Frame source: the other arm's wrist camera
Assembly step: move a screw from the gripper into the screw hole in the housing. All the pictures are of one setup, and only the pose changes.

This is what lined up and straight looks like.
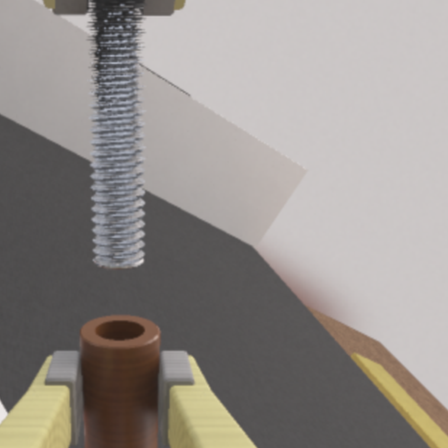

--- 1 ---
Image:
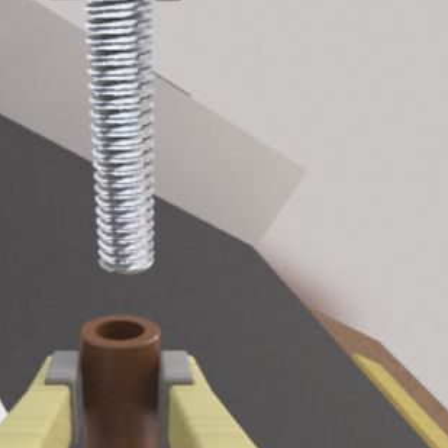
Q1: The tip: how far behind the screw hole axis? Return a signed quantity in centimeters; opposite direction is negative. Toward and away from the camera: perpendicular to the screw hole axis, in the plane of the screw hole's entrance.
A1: -0.8
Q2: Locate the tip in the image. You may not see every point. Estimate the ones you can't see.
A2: (126, 262)
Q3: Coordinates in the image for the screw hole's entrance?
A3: (119, 330)
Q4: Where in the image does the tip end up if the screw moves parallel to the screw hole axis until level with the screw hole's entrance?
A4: (127, 344)
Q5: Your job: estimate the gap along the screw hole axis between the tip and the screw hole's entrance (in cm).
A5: 2.0

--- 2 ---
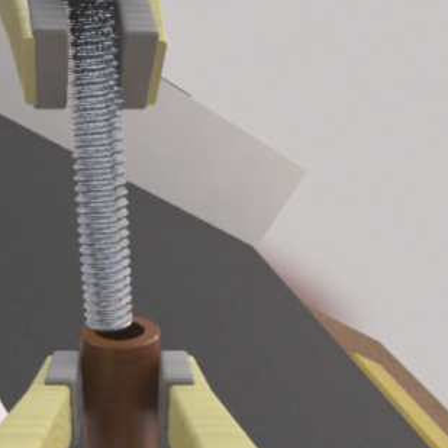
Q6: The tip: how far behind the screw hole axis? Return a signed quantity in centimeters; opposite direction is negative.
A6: 0.4
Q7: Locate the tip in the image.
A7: (109, 323)
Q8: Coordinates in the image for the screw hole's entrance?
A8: (119, 330)
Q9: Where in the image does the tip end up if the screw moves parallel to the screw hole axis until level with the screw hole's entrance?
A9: (109, 324)
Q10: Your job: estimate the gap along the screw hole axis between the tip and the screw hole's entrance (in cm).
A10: 0.0
